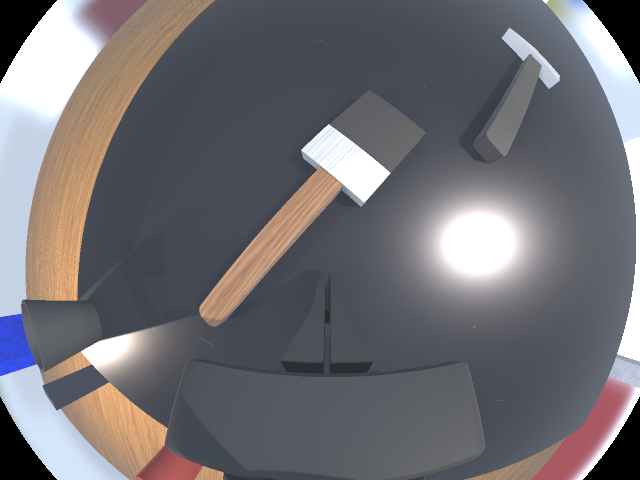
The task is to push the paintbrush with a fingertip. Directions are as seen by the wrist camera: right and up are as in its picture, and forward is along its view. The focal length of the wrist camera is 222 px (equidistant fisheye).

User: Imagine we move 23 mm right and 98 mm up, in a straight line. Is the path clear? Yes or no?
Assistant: No
